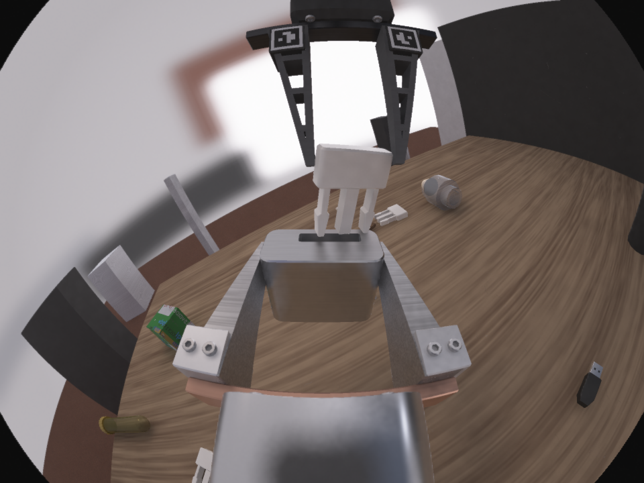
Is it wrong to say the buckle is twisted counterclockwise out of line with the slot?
No
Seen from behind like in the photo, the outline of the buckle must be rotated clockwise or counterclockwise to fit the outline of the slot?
clockwise
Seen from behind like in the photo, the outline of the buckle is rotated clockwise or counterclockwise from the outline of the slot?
counterclockwise
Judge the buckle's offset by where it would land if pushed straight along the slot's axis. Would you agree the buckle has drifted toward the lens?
No
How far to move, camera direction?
4 mm toward the camera.
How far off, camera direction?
4 mm too far from the camera.
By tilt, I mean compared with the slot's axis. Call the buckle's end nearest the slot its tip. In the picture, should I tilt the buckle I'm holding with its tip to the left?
No
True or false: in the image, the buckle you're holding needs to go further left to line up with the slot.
True
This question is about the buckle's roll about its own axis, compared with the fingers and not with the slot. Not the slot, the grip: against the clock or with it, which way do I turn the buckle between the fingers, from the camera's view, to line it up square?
with
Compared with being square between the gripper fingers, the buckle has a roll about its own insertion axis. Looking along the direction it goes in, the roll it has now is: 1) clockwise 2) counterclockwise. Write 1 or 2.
2
